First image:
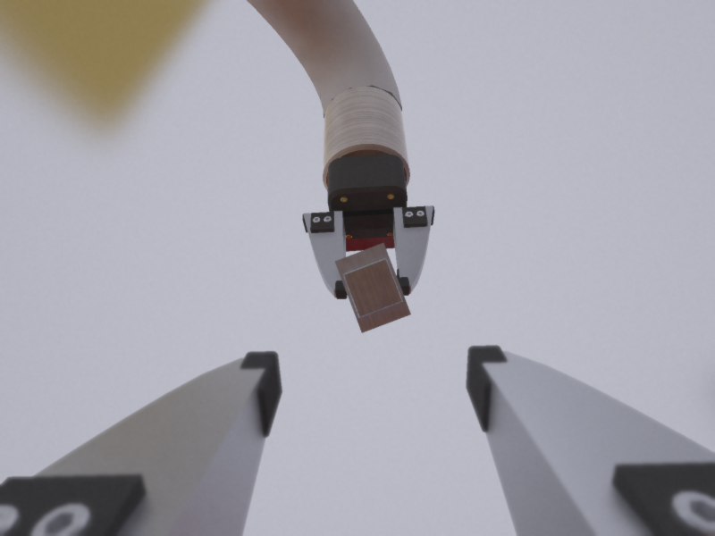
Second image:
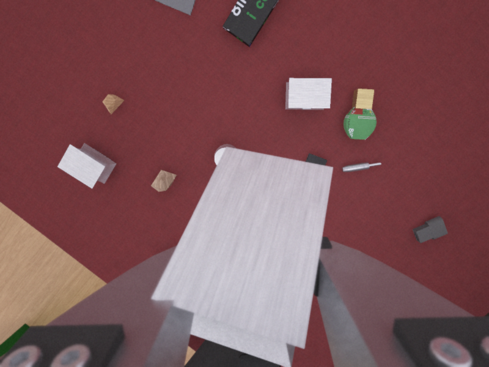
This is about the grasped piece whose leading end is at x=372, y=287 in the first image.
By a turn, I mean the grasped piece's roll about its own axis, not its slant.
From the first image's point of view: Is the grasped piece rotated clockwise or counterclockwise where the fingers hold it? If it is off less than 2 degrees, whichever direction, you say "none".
counterclockwise
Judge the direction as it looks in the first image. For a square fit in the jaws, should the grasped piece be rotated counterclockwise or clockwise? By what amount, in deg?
18 degrees clockwise
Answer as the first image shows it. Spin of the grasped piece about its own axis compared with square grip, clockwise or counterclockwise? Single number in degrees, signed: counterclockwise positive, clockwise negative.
18
